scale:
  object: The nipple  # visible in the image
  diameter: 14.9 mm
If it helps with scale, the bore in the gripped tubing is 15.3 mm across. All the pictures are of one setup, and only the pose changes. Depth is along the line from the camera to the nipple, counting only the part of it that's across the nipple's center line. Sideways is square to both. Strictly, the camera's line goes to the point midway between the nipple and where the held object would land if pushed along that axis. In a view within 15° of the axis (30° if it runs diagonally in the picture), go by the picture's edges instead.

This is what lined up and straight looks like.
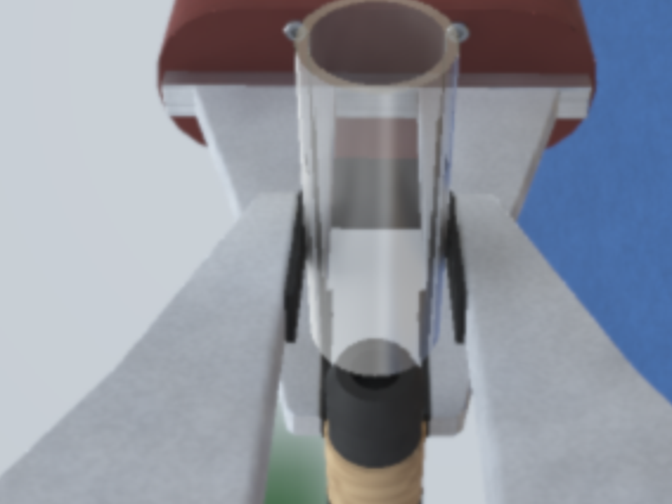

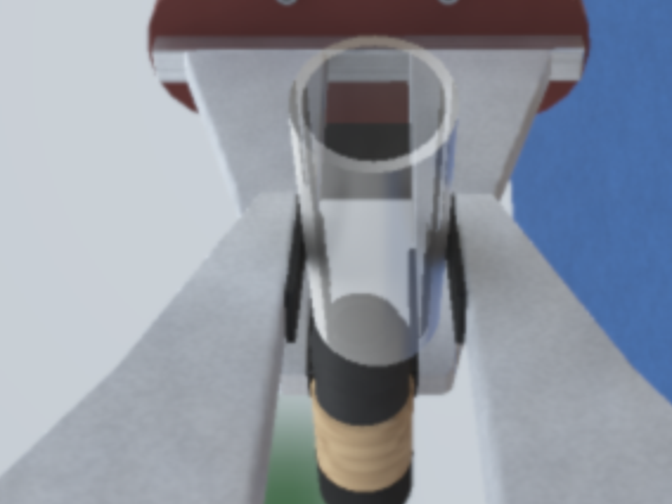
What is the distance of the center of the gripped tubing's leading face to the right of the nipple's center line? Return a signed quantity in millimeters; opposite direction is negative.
2.4

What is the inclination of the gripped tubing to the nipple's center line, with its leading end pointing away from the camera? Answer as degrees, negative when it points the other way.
12.7

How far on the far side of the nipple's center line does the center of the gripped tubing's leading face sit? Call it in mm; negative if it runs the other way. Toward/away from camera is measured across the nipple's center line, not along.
0.2
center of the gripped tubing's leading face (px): (377,308)
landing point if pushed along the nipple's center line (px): (377,322)
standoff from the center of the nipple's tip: 3.1 mm

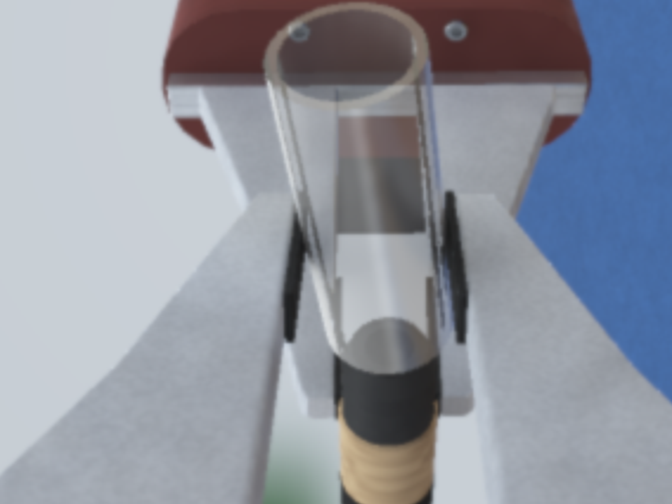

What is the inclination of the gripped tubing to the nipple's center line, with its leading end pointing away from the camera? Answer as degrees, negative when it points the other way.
4.3

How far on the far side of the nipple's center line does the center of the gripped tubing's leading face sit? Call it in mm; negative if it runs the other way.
-4.6
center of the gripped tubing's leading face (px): (390,321)
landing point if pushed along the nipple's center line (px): (389,370)
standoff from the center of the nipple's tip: 11.2 mm

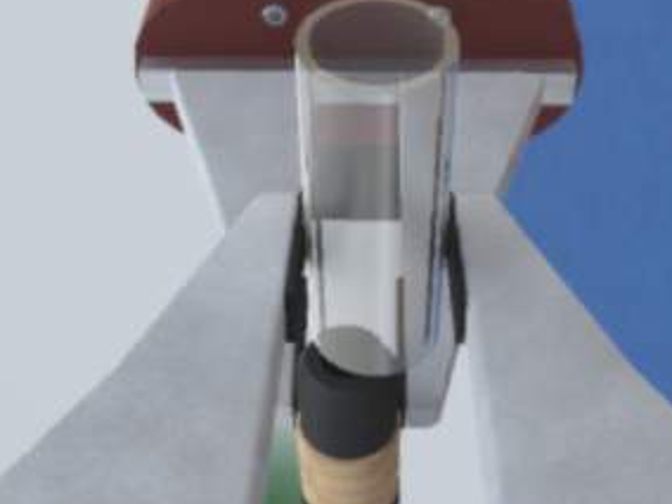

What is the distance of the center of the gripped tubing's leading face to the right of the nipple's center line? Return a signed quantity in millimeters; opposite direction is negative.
4.1

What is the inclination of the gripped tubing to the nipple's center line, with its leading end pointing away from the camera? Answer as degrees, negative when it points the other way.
0.0

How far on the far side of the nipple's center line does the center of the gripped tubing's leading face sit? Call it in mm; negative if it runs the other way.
1.9
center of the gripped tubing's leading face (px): (375,324)
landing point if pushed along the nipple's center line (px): (375,346)
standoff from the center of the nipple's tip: 4.8 mm

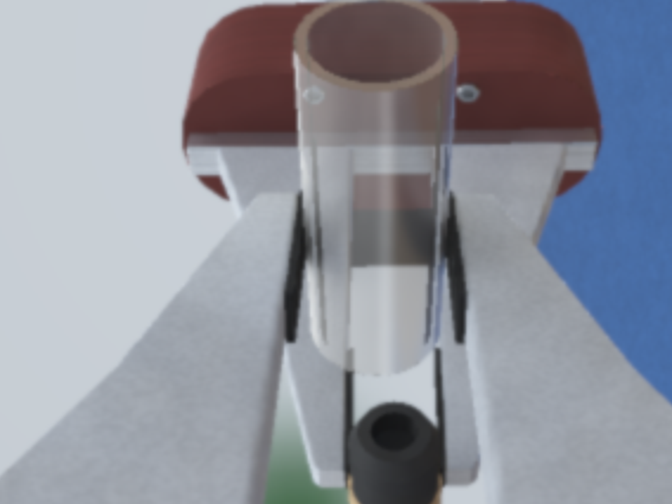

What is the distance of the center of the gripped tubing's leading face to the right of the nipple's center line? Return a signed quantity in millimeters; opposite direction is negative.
-2.3

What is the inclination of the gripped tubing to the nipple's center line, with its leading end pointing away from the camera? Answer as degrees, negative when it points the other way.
-0.4

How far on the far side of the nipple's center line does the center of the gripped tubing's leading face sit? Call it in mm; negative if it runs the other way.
-0.7
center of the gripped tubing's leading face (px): (376,325)
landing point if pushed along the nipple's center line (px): (380,435)
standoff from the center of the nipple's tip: 28.1 mm

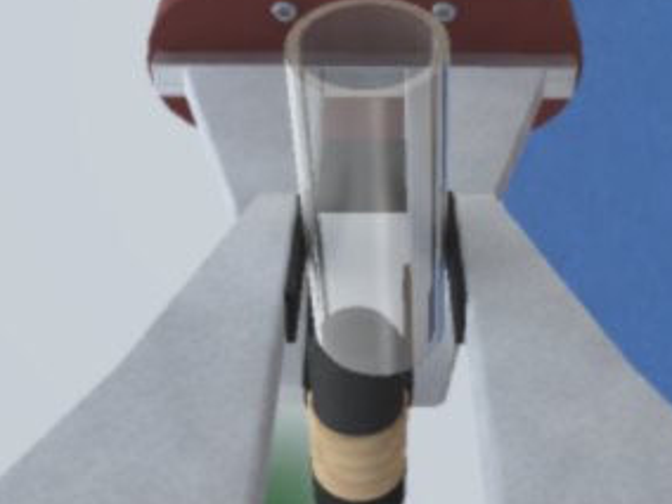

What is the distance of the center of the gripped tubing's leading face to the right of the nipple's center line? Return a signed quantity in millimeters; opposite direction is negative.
3.3

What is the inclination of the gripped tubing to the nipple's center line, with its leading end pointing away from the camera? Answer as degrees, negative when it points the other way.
0.8

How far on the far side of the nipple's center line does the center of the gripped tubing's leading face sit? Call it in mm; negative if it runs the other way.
-4.3
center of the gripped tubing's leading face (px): (380,324)
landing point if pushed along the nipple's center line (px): (379,359)
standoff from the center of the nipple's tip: 8.4 mm

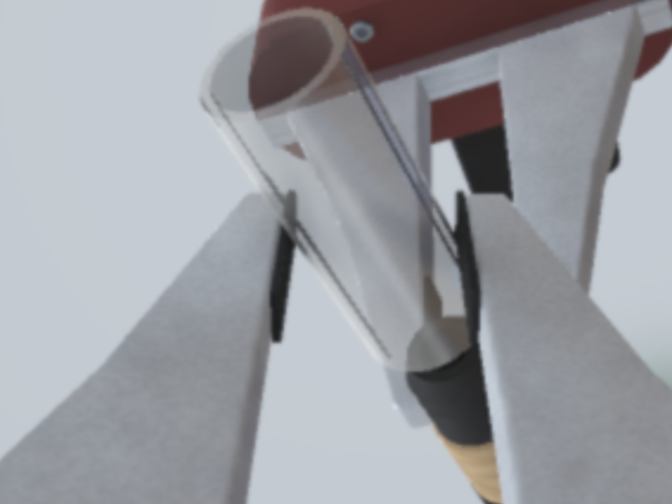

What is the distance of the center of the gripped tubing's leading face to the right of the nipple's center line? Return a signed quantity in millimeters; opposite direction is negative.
0.1

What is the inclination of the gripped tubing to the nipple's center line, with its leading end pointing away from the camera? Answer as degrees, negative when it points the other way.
0.3

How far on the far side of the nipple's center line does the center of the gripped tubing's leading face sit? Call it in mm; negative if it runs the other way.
-0.2
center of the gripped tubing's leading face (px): (426,318)
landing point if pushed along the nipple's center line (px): (445,348)
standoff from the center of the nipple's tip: 7.6 mm
